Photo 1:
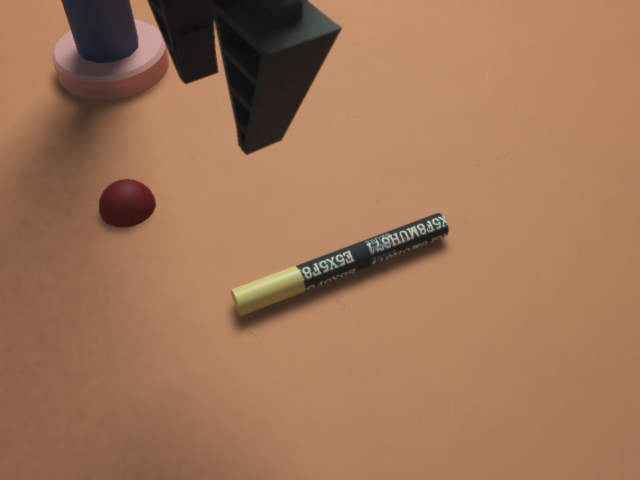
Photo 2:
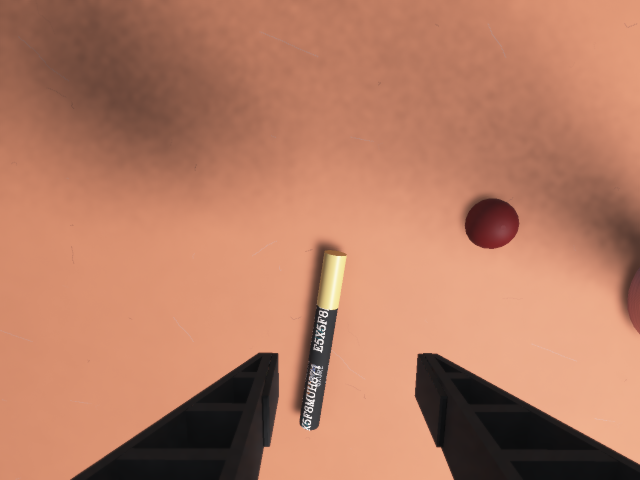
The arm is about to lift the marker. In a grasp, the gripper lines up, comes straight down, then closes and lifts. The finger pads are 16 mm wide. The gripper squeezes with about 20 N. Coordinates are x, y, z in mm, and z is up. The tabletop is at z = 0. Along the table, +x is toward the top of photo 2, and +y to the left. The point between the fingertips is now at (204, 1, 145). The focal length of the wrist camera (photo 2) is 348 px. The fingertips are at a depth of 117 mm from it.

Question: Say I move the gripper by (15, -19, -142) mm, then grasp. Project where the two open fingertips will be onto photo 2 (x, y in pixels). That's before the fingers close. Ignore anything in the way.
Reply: (326, 244) and (389, 244)

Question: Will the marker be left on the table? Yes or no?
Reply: Yes
